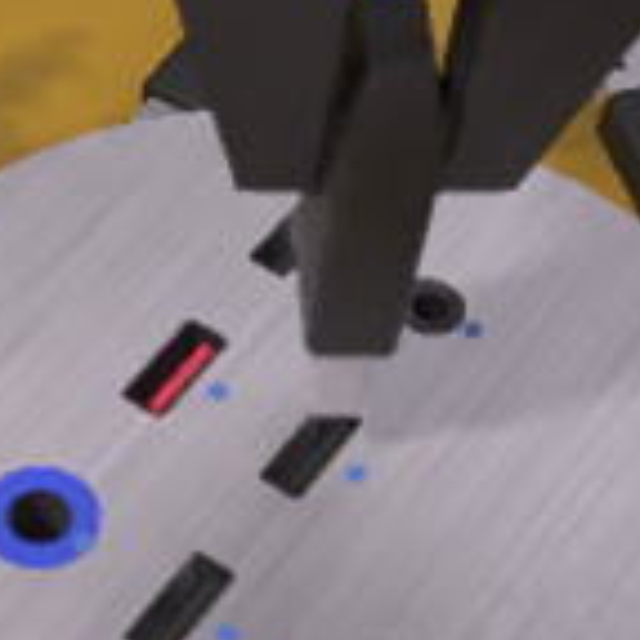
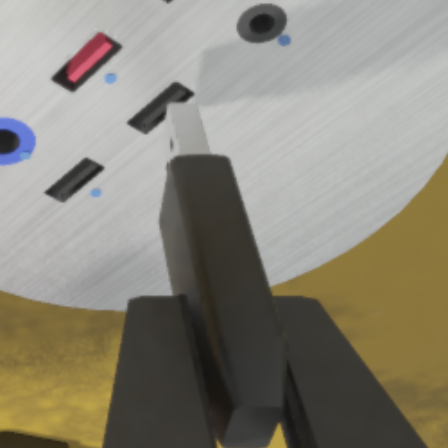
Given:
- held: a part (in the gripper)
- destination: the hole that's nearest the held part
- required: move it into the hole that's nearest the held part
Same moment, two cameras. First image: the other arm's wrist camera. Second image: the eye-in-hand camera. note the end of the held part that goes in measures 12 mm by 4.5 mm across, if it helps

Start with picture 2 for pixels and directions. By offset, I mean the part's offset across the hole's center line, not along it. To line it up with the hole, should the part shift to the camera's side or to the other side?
the other side
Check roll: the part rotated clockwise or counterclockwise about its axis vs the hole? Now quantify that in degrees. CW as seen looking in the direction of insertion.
counterclockwise, 37 degrees
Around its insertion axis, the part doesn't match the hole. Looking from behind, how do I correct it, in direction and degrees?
Clockwise by 37°
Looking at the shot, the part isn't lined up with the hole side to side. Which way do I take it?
Left
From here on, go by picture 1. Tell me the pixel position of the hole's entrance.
(311, 448)
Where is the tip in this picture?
(328, 367)
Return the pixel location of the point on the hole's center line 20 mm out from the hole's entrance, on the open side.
(334, 325)
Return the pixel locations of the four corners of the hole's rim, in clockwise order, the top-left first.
(324, 396), (365, 420), (297, 502), (256, 477)
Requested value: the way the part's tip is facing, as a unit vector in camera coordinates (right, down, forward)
[-0.05, 0.54, 0.84]
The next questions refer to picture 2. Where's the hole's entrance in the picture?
(160, 108)
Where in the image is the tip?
(177, 129)
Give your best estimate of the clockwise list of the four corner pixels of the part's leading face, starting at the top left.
(167, 102), (197, 102), (186, 155), (159, 155)
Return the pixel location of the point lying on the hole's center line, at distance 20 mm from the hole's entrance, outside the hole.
(181, 201)
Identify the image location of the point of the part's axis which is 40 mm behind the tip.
(240, 383)
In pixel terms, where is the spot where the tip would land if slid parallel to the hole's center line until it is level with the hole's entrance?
(168, 92)
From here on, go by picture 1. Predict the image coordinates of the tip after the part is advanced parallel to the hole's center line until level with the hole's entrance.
(318, 418)
